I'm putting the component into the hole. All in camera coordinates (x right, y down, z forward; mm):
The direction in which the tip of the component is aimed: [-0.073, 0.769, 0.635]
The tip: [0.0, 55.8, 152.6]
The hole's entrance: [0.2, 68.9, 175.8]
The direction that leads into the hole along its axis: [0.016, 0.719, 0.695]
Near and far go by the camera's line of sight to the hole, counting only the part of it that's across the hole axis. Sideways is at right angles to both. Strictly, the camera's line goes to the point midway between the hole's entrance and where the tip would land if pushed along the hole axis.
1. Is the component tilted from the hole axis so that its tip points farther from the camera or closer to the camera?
Closer
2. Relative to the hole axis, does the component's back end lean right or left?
Right
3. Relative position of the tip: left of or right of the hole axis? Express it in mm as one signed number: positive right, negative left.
0.0
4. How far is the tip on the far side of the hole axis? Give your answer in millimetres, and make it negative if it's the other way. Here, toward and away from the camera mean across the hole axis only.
-7.6
